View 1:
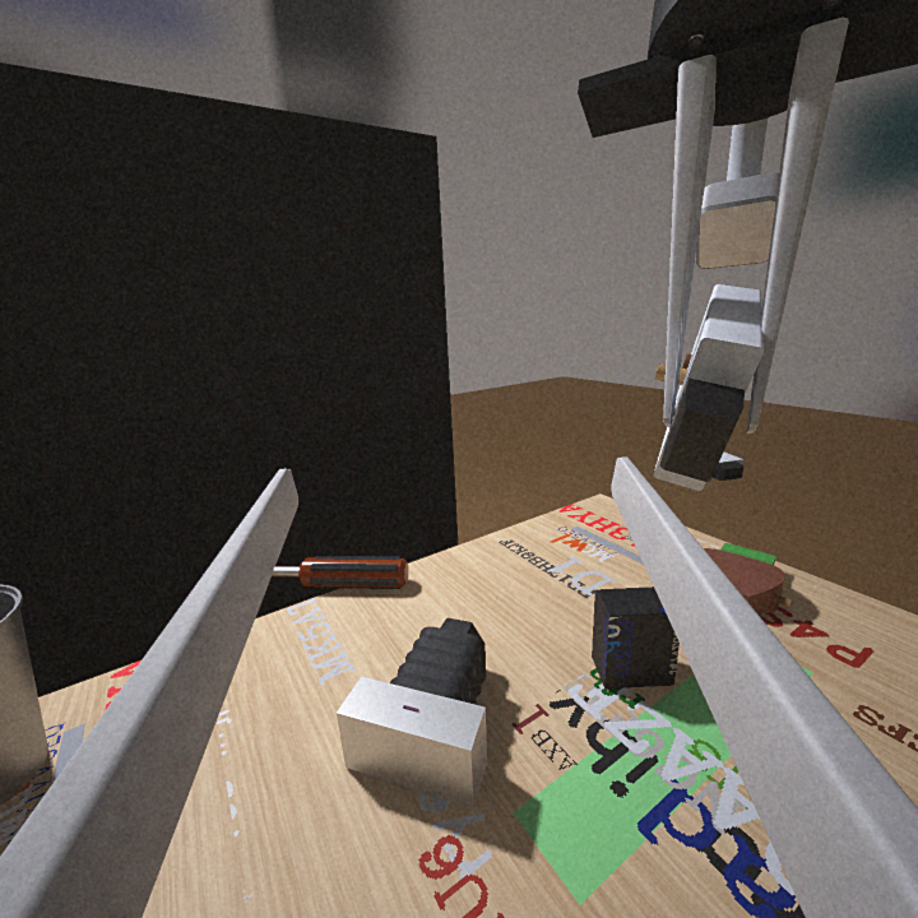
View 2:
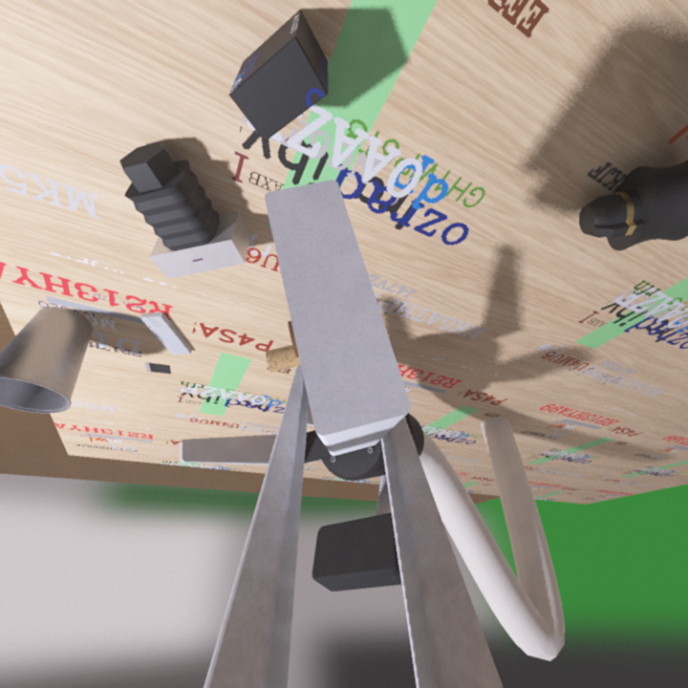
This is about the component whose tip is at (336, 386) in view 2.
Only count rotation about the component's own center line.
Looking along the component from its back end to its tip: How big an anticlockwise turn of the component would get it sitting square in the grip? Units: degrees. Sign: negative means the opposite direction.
-12.3
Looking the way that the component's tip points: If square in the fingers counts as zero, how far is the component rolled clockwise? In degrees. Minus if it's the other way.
-12.3
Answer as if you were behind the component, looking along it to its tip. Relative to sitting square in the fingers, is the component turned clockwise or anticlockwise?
Anticlockwise
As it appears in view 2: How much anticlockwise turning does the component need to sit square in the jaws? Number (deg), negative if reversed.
-12.3
